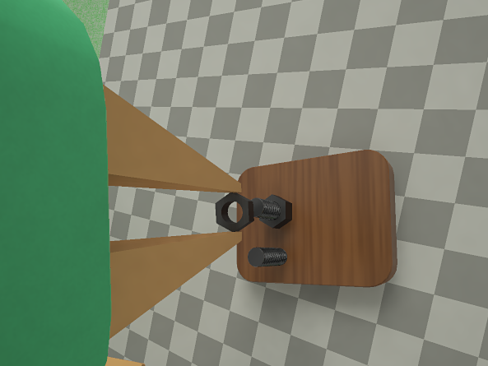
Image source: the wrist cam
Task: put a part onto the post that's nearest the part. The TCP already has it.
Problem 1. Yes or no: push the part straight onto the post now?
No. Tilt the part's rear end 4° toward the top of the picture and 15° to the far side, pivoting on its leading end. Move the part 4.0 mm toward the top of the picture and 3.0 mm to the near side. Then slide it straight on.
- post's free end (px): (255, 207)
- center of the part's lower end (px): (237, 212)
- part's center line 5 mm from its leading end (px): (234, 212)
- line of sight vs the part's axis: 19°
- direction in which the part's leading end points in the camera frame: [0.31, -0.06, 0.95]
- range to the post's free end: 17.6 cm
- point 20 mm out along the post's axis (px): (232, 202)
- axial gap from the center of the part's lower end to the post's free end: 10.0 mm
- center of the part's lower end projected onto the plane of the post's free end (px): (248, 214)
